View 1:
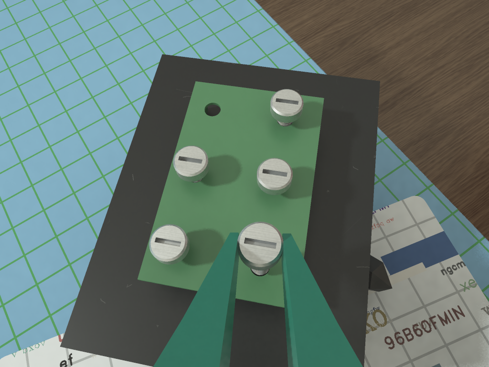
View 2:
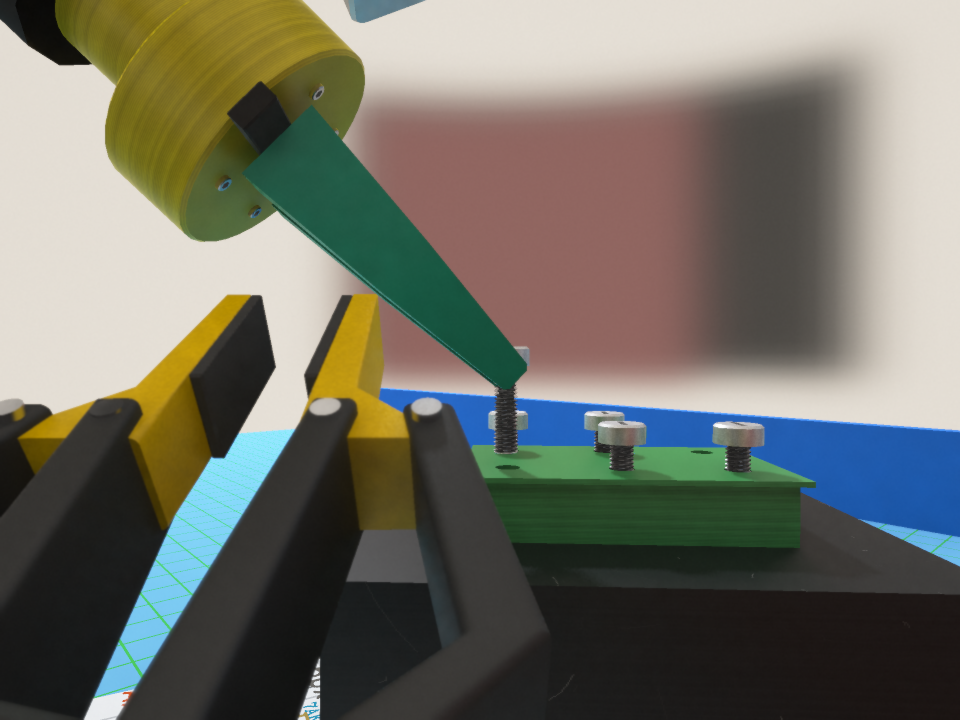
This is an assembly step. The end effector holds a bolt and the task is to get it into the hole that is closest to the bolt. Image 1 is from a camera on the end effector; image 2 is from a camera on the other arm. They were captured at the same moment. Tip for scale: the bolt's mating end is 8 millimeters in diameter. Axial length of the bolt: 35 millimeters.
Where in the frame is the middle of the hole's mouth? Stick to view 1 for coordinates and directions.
[260, 266]

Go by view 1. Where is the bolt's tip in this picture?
[260, 265]

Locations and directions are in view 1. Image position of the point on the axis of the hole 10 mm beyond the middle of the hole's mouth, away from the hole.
[260, 261]

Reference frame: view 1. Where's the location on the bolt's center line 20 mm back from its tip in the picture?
[260, 253]

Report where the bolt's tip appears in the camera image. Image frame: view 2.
[505, 452]

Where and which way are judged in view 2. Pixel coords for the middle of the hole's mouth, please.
[507, 467]

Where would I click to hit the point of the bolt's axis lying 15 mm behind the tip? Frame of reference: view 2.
[505, 406]

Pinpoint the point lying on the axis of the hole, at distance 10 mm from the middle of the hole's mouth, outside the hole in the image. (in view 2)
[507, 436]

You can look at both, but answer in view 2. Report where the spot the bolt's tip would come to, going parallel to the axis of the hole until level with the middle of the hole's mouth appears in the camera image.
[505, 467]

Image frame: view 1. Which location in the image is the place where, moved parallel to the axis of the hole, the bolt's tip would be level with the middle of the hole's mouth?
[260, 268]

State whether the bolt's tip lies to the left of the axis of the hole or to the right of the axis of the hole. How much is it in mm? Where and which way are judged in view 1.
Right, 0.1 mm

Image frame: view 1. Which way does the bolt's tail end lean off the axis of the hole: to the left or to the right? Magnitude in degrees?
Left, 0.2°

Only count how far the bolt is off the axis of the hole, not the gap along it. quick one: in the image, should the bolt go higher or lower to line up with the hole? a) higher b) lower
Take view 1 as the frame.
a

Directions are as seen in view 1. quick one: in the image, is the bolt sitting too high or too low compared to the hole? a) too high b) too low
b

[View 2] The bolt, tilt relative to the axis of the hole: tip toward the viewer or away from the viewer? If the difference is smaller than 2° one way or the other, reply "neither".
neither
